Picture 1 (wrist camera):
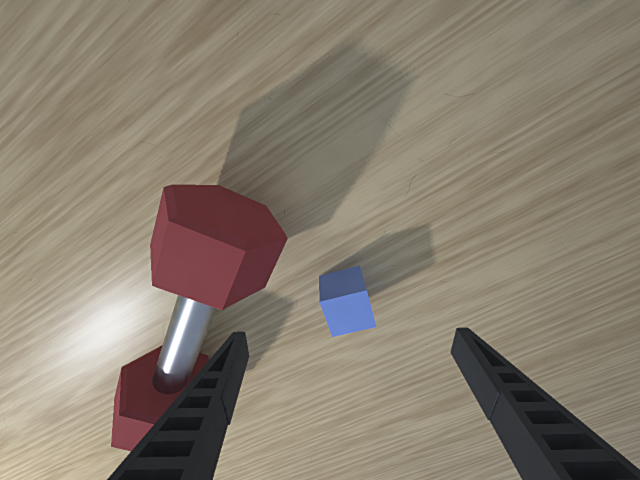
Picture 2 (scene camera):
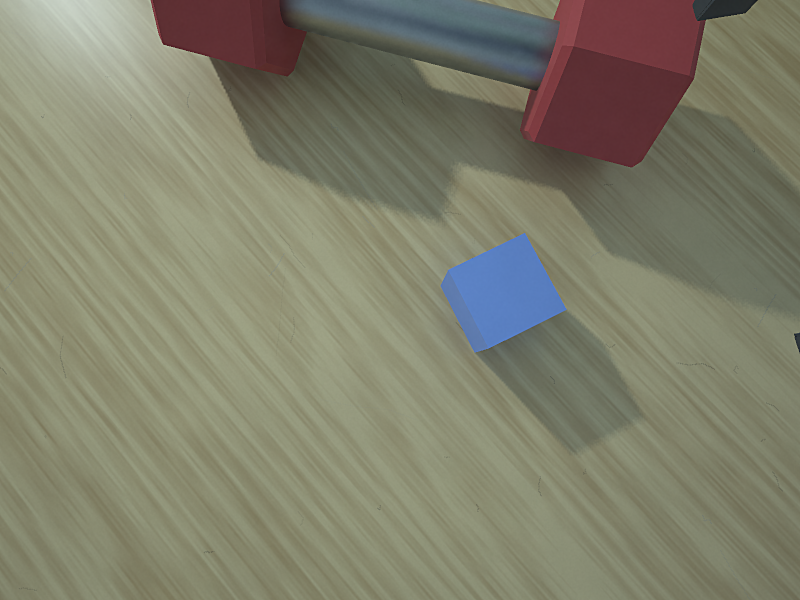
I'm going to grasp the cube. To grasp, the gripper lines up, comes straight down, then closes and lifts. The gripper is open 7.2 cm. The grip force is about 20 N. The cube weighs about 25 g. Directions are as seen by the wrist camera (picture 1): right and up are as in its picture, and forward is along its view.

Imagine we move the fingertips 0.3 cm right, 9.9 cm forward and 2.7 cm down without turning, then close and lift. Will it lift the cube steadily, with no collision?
No
